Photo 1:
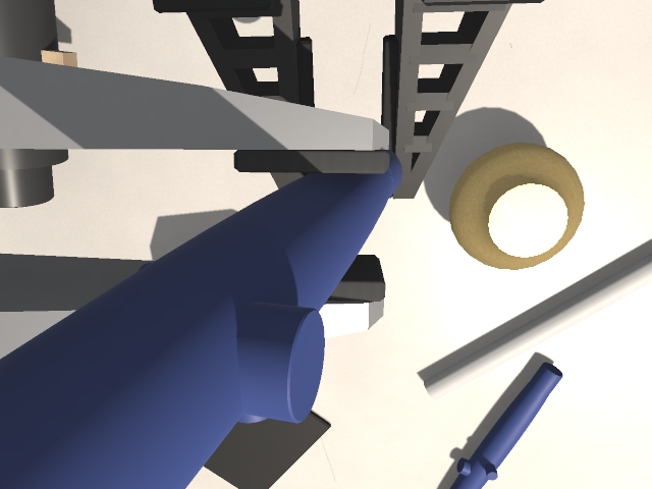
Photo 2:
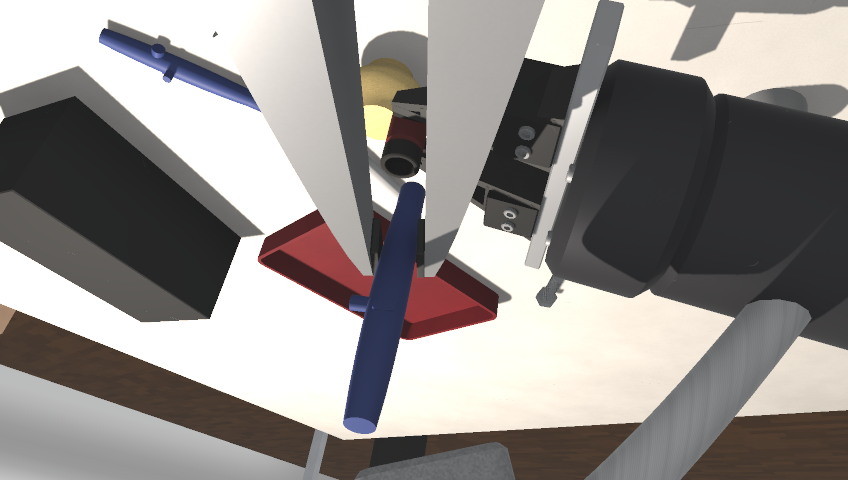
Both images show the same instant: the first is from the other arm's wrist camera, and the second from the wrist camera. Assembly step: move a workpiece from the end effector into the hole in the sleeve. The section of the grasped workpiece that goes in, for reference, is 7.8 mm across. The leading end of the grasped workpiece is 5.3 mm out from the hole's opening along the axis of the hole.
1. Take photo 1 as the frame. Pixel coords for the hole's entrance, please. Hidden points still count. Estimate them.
(348, 196)

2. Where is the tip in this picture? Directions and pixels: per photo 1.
(376, 171)

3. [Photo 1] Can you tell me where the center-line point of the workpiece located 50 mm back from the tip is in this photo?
(210, 323)

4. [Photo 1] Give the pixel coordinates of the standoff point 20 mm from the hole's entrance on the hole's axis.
(349, 237)

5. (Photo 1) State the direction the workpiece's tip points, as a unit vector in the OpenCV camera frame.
[0.28, -0.32, 0.91]

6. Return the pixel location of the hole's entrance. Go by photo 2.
(399, 167)

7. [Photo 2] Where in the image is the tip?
(413, 190)

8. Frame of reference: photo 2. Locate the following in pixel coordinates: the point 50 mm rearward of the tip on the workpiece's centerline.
(383, 321)

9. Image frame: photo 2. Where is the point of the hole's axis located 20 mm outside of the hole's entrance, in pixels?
(386, 221)

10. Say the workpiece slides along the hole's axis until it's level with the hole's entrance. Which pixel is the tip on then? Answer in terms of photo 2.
(416, 177)

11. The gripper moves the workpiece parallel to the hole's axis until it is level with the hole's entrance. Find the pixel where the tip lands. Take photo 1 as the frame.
(374, 164)

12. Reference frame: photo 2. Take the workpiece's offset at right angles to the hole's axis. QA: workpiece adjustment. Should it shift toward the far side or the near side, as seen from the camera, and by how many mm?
Near side, 3.1 mm

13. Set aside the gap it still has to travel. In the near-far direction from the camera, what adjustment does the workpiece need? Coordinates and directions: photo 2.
Move it nearer the camera.

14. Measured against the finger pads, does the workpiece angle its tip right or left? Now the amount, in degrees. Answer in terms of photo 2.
right, 6°

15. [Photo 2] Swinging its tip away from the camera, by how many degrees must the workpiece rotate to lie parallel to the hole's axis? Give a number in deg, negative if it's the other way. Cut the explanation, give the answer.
-15

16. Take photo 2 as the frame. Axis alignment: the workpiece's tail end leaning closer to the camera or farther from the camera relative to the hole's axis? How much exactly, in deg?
closer, 15°
